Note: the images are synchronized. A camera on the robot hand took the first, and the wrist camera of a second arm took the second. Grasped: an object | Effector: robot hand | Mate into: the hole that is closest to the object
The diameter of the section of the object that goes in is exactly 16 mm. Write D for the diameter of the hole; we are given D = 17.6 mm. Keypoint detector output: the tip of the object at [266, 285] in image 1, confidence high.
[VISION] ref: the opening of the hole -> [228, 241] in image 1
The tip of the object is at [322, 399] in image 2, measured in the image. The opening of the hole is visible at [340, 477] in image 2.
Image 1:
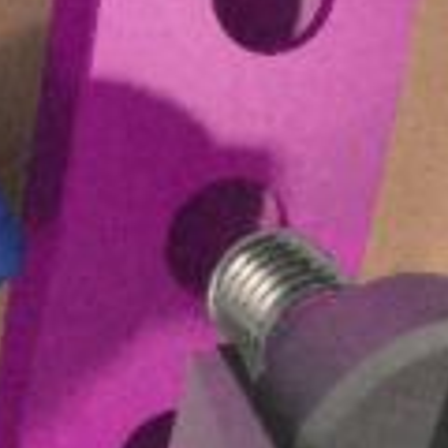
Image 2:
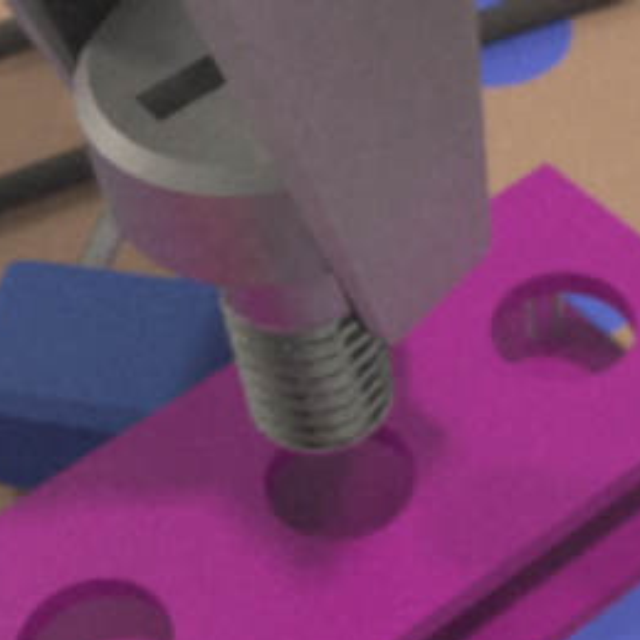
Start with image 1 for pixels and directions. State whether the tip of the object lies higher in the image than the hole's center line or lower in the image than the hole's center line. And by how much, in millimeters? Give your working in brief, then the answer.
Tip at [266, 285], hole at [228, 241]
Gap along the axis ≈ 14.1 mm
Pushed straight in, it lands at [228, 243]
Its miss has a component of 2.6 px down in the image
Scale that way ≈ 7.13 px/mm
Offset = 2.6 / 7.13 = 0.4 mm
So: 0.4 mm lower
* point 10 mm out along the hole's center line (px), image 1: [254, 270]
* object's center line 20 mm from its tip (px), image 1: [331, 360]
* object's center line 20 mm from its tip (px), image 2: [294, 262]
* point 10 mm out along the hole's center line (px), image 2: [329, 421]
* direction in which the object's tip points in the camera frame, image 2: [0.06, 0.51, 0.86]
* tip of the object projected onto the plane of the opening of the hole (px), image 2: [338, 479]
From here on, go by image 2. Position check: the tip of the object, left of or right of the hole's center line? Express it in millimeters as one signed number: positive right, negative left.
-0.3
